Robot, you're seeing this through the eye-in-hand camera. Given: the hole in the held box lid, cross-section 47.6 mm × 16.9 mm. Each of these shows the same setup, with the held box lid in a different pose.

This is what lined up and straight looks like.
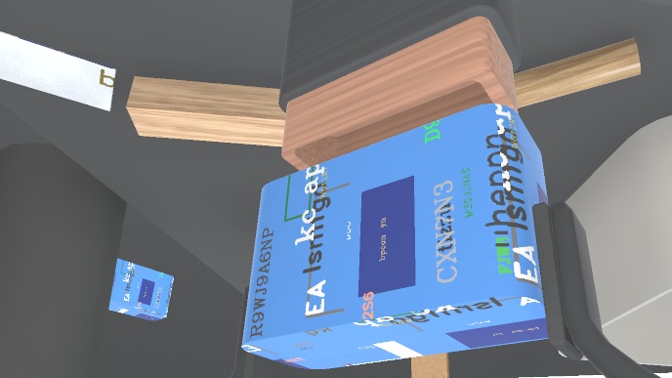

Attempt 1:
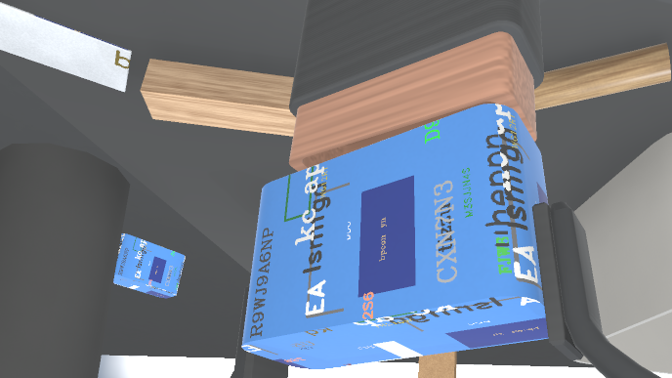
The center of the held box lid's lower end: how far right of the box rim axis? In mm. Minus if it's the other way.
-1.9
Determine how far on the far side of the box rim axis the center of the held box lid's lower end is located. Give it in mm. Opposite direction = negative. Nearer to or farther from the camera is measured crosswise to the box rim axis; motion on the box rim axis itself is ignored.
2.0
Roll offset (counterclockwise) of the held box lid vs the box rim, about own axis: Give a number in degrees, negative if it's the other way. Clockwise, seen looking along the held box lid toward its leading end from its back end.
0
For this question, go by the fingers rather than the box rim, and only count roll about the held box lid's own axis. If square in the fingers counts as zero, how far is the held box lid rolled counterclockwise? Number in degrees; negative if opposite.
0
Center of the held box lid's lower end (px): x=392, y=176
